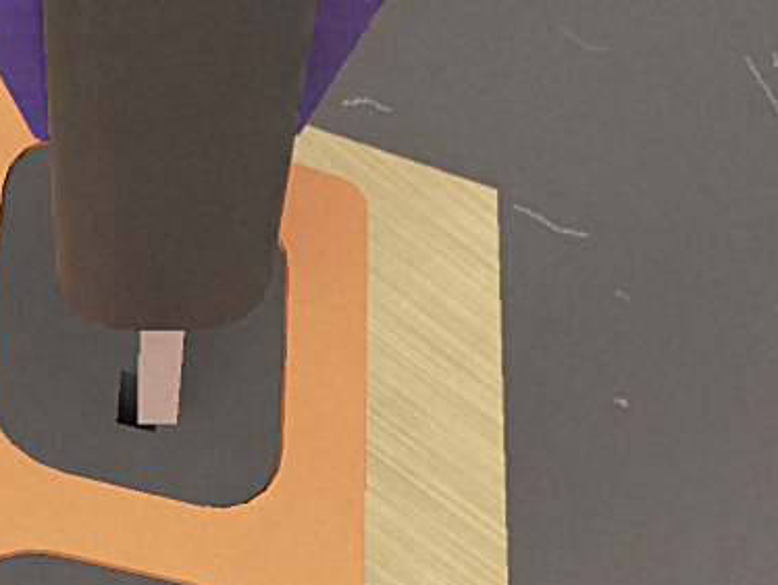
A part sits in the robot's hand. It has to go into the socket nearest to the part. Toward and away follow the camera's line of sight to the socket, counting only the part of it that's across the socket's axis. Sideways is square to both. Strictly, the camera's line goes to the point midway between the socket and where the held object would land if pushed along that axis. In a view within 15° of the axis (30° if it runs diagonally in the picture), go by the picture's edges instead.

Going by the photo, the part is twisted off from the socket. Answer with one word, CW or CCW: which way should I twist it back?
CW
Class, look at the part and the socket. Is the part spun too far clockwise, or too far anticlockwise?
anticlockwise
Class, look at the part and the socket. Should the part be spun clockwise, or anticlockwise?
clockwise
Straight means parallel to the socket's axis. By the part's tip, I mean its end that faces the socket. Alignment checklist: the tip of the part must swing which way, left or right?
left
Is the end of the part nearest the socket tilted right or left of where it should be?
right
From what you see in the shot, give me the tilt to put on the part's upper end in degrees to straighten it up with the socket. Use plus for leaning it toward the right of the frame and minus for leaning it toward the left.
19°
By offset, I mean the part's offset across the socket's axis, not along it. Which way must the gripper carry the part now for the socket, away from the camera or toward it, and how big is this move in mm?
Away from the camera, 2.6 mm.
